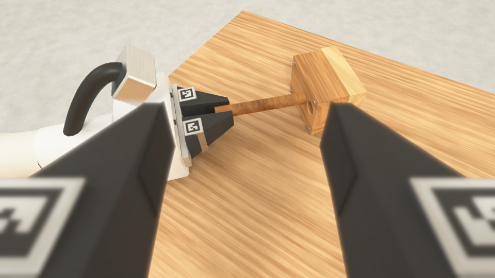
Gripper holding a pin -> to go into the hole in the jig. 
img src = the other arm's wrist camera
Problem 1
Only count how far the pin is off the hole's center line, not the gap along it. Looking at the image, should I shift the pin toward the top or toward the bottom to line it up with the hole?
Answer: Shift it toward the bottom of the image.
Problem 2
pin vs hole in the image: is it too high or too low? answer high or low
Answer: high
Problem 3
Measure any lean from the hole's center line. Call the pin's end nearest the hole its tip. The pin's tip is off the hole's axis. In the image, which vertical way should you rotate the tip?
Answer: Up
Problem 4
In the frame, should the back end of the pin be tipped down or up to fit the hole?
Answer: down
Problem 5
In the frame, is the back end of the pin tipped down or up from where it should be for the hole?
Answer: up
